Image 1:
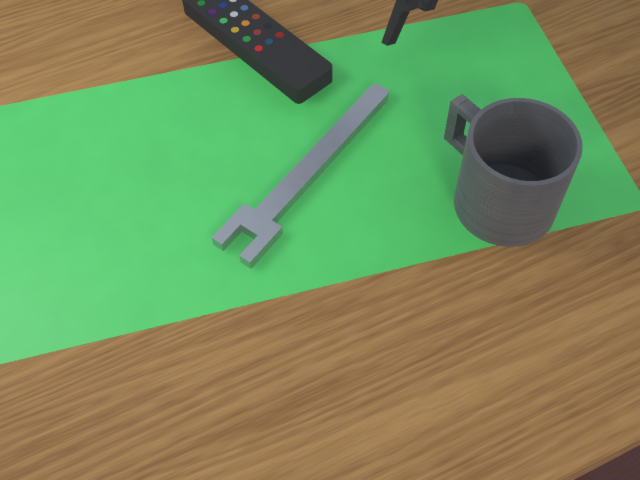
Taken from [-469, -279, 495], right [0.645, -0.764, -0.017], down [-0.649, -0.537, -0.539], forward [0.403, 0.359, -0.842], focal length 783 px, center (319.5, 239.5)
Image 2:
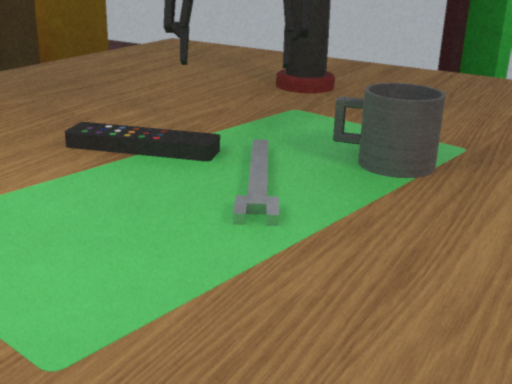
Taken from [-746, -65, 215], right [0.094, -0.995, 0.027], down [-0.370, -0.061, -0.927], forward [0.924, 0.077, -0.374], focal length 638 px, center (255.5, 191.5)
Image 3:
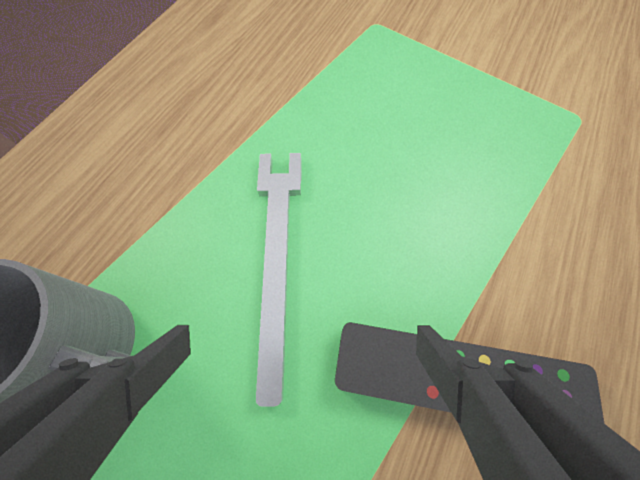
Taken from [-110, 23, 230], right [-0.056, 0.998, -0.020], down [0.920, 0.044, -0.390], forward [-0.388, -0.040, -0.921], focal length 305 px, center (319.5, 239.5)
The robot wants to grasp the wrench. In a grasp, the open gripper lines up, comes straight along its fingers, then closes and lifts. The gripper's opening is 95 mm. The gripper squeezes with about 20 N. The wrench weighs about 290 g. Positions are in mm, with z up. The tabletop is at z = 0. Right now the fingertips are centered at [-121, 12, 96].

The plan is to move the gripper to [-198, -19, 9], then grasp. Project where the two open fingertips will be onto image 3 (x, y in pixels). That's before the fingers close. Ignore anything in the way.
[219, 244] and [339, 243]

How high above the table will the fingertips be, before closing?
9 mm

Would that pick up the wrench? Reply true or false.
true
